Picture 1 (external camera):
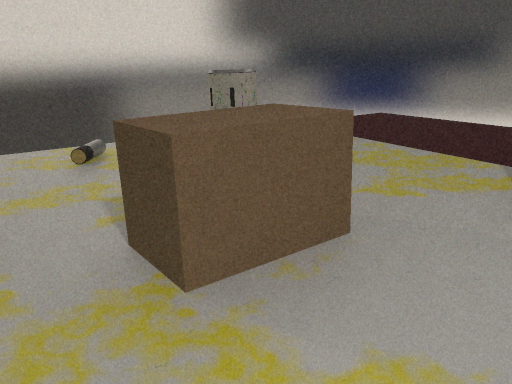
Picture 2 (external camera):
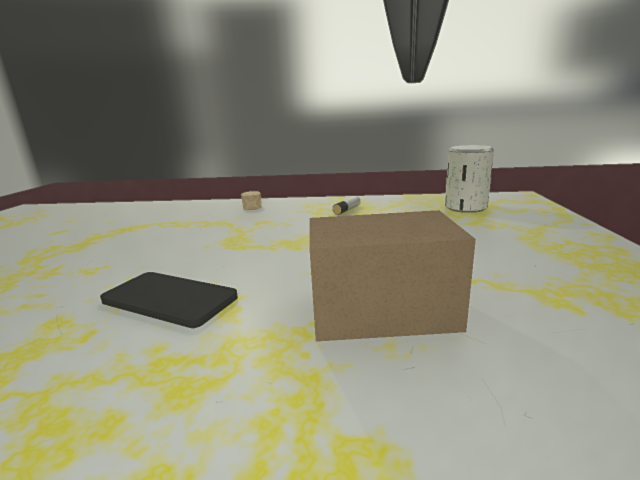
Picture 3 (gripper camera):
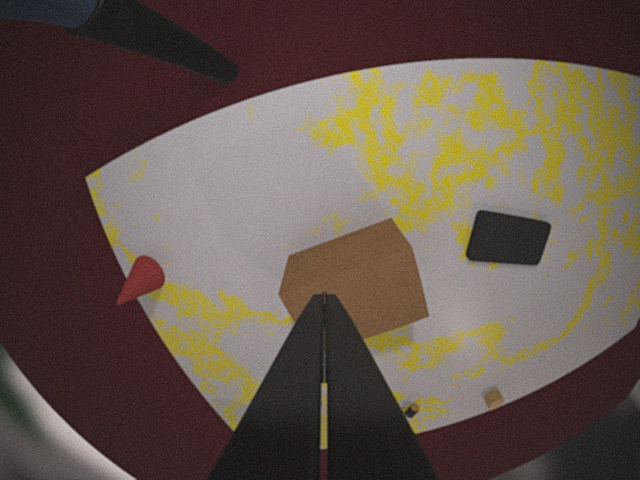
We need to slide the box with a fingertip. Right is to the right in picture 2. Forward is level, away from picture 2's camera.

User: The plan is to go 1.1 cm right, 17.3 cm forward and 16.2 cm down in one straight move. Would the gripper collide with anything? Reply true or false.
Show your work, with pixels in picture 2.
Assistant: Path of the gripper's tip: (413, 82) to (381, 245)
Height above the table: 20.0 cm to 3.8 cm
After 16.7 cm, a finger hits the box at (388, 216).
Answer: true
